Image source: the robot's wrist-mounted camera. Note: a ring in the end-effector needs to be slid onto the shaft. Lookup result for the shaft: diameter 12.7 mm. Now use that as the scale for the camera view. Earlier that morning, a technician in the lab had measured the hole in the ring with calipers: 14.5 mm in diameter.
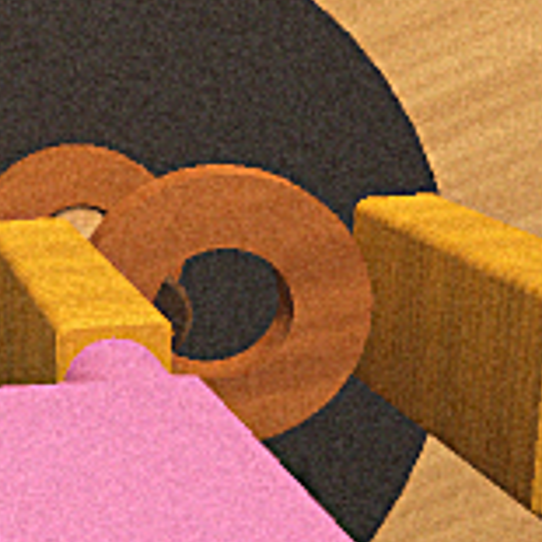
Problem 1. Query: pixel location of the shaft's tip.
(140, 320)
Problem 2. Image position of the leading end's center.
(210, 299)
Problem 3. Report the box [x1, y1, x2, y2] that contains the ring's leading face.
[70, 165, 353, 426]
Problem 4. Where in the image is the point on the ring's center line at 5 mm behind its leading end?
(222, 313)
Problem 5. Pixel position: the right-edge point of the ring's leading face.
(353, 303)
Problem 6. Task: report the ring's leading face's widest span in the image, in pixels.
286
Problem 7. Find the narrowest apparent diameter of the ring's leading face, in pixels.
259
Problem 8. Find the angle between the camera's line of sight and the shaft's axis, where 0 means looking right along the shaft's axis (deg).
25
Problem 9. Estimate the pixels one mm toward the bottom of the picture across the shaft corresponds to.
8.0
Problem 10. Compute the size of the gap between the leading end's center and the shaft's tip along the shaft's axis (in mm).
10.1
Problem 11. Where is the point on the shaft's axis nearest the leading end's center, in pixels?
(167, 349)
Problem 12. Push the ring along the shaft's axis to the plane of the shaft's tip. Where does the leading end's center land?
(180, 273)
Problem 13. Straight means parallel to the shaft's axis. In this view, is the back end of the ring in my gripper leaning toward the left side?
Yes
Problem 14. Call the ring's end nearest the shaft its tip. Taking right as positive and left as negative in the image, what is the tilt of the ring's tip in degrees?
6°
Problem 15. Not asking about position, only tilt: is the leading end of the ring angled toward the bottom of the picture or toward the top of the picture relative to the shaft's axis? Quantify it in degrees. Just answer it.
1 degree up
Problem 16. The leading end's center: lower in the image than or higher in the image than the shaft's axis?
higher
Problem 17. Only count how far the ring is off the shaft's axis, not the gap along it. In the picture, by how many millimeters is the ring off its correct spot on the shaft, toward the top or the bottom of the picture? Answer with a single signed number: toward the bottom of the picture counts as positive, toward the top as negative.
-5.8 mm
